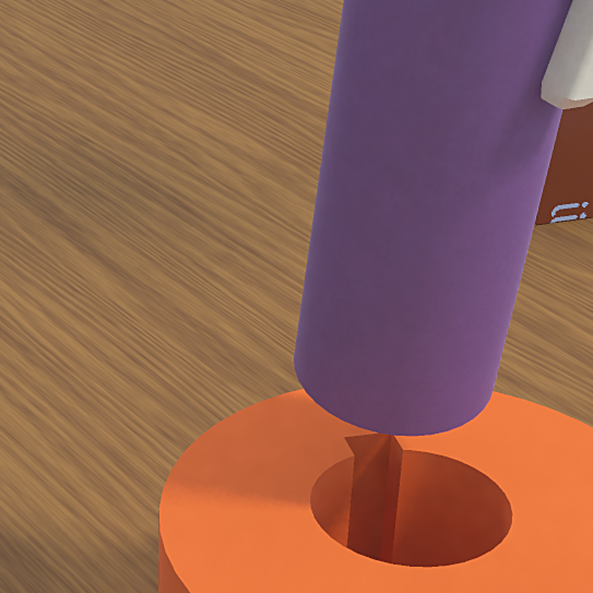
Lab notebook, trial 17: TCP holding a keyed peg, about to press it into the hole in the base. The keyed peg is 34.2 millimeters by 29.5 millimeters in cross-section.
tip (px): (393, 367)
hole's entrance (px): (410, 505)
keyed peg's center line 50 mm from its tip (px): (451, 66)
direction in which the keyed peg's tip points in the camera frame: [-0.08, 0.75, 0.66]
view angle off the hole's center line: 55°
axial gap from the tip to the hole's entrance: 17.9 mm
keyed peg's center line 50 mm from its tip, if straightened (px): (425, 38)
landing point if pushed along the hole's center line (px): (383, 469)
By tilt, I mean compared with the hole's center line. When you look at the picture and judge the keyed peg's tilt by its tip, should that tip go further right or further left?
The tip should go further right.
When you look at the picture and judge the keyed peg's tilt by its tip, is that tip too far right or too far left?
The tip is too far left.
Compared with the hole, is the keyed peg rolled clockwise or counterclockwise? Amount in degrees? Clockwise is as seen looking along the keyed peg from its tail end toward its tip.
counterclockwise, 13°
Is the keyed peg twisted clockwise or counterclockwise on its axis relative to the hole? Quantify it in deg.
counterclockwise, 13°
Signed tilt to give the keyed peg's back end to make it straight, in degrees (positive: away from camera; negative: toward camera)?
+9°
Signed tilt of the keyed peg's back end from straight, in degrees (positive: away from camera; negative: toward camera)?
-9°
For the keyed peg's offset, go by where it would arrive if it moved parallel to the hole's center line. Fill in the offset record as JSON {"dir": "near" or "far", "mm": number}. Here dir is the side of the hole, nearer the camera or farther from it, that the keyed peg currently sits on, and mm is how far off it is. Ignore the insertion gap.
{"dir": "far", "mm": 8.8}
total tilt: 10°
